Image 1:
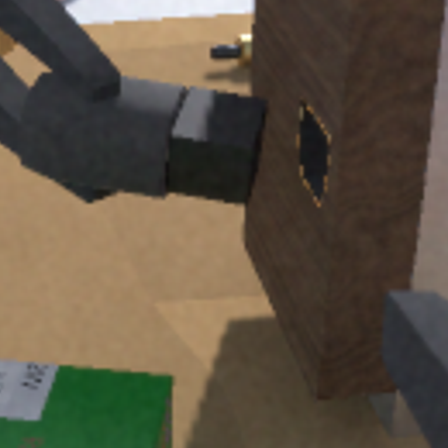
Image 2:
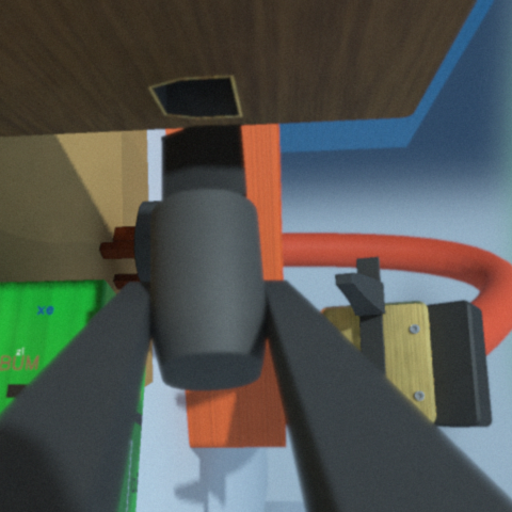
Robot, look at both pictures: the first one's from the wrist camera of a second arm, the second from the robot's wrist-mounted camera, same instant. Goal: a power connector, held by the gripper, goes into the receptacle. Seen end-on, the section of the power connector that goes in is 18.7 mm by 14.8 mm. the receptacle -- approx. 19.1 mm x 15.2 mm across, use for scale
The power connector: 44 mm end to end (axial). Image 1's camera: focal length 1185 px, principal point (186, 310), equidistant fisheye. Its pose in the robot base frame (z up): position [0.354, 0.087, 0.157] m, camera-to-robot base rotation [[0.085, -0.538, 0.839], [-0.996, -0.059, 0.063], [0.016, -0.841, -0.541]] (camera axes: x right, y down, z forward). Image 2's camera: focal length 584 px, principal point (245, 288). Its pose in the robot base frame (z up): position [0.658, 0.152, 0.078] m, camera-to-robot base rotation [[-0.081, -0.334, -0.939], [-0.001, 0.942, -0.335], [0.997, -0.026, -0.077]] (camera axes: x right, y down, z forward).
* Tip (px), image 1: (257, 155)
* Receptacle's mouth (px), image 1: (312, 153)
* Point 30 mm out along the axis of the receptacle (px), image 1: (159, 163)
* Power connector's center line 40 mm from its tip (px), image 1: (55, 122)
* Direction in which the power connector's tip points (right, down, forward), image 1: [0.98, 0.18, -0.11]
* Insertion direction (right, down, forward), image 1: [0.98, -0.08, 0.16]
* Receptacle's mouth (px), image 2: (197, 99)
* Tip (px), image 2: (201, 157)
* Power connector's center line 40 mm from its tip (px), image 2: (210, 348)
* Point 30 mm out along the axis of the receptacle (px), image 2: (199, 250)
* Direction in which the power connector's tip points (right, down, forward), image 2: [-0.07, -0.90, 0.44]
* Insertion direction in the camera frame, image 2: [-0.02, -1.00, 0.08]
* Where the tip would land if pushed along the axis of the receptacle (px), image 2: (201, 101)
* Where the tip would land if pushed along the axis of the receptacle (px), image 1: (314, 152)

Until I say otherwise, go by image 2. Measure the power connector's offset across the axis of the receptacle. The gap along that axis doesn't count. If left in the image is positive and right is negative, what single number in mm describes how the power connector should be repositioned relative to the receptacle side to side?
+0.7 mm

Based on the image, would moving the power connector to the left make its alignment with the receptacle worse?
No

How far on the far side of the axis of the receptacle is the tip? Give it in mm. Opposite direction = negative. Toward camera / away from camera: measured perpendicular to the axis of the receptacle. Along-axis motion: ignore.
0.7

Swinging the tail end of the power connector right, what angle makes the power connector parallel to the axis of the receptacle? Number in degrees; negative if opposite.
-1

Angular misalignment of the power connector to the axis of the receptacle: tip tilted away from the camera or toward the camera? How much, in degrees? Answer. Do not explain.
Away, 22°

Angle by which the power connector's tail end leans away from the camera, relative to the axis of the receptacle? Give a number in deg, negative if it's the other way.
-22

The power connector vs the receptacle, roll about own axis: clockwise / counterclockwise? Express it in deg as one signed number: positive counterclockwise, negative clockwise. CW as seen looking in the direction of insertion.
-8

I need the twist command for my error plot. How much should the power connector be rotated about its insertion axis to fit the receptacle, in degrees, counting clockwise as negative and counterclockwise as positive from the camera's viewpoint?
8°
